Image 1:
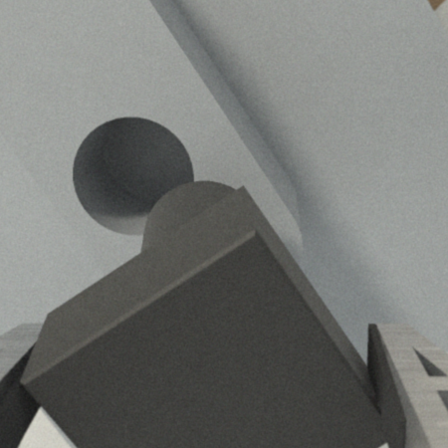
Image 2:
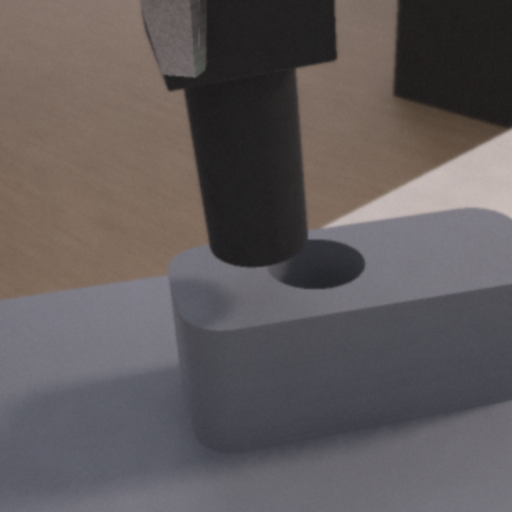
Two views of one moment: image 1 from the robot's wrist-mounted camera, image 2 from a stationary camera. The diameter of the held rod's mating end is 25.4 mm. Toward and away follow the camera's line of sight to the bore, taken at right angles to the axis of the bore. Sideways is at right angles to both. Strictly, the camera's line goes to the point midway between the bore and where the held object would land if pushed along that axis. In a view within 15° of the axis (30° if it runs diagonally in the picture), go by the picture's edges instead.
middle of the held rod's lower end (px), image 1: (204, 238)
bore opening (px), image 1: (133, 177)
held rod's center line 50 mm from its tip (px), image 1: (211, 337)
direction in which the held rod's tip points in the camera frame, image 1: [-0.10, -0.29, 0.95]
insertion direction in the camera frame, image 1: [0.00, -0.26, 0.96]
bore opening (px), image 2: (315, 263)
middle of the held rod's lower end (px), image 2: (258, 238)
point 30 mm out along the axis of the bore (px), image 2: (315, 162)
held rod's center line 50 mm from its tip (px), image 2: (235, 46)
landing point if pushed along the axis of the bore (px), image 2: (261, 289)
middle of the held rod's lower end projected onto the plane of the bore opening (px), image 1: (209, 220)
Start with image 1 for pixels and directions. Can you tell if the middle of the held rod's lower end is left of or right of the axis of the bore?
right
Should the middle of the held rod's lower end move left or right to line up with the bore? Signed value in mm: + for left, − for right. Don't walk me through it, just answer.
20
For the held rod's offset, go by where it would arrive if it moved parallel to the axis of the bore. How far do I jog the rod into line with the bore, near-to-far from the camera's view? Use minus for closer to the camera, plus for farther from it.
-1 mm
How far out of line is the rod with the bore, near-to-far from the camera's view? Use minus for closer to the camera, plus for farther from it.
+1 mm
